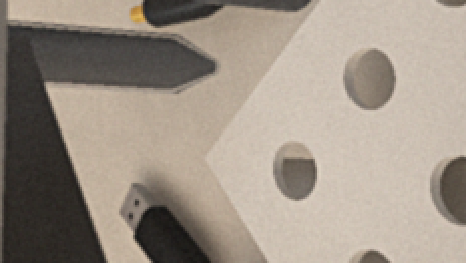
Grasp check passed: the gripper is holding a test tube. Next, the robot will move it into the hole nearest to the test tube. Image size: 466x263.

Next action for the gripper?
It's lined up and straight, so guide it straight in.
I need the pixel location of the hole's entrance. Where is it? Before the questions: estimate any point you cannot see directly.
[368, 78]
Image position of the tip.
[215, 67]
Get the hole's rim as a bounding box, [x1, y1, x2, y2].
[344, 47, 395, 110]
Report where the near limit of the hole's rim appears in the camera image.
[395, 80]
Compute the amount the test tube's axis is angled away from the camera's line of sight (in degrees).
49 degrees
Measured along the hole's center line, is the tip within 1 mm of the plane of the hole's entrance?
No
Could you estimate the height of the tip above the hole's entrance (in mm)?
37 mm
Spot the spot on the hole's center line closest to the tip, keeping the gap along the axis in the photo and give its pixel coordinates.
[216, 67]
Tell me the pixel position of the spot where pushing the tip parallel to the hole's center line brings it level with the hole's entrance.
[367, 78]
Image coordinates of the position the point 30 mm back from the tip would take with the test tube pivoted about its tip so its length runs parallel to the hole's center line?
[75, 57]
